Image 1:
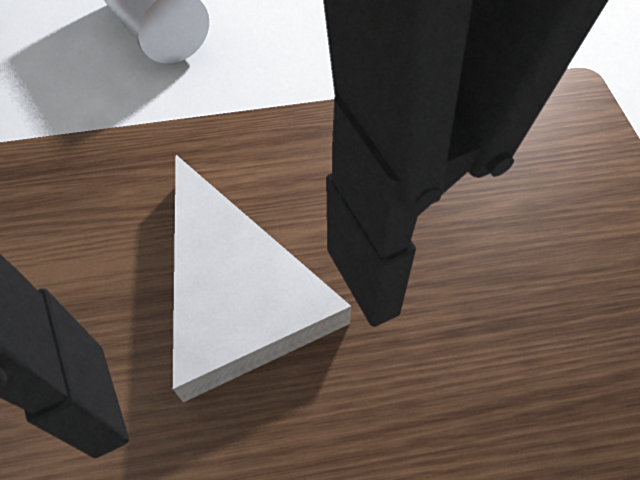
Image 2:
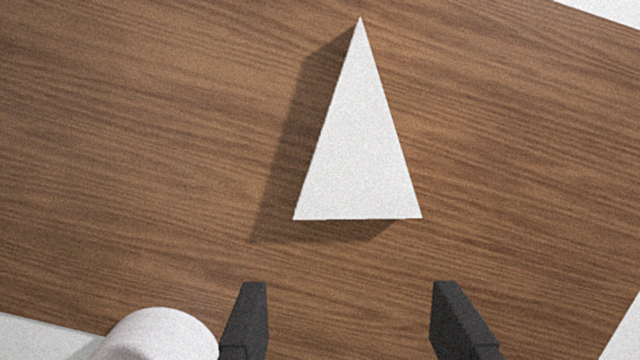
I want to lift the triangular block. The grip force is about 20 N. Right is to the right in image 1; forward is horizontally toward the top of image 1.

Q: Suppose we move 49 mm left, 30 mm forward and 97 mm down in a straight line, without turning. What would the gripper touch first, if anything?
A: The triangular block
